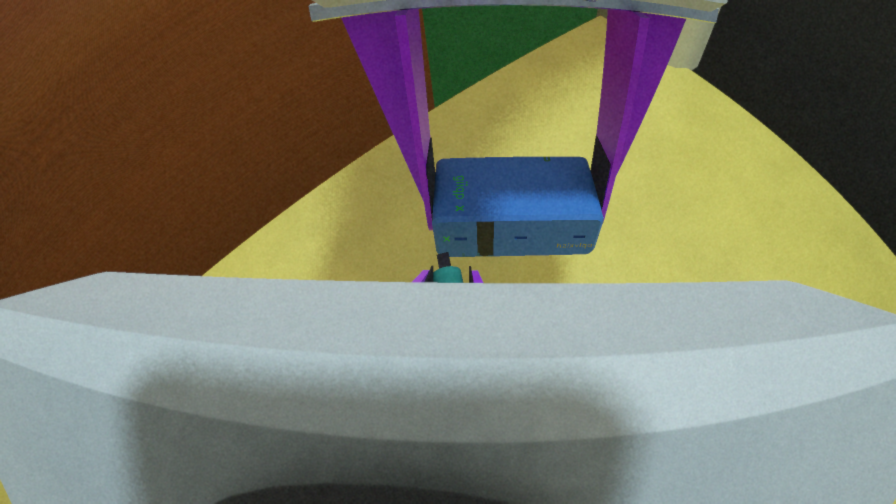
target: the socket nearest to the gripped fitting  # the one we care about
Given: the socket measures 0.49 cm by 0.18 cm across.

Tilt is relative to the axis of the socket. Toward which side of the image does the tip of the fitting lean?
Left

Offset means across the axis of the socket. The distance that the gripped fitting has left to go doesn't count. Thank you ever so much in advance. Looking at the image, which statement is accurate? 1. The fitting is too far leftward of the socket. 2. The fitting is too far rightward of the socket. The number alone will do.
1
